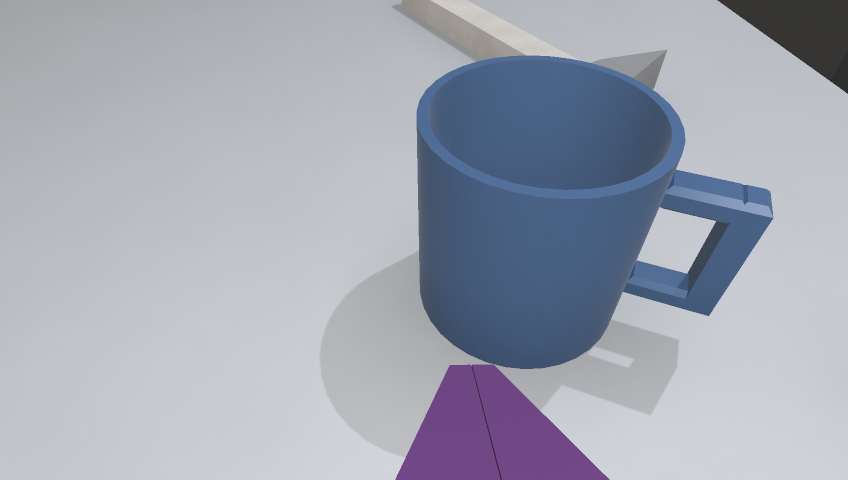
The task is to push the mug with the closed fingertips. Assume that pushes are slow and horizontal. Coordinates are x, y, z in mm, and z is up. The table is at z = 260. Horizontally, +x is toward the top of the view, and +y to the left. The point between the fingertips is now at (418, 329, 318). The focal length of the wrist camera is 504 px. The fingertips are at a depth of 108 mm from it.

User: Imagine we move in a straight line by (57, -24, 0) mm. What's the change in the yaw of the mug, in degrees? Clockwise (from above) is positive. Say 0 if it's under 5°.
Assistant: 0
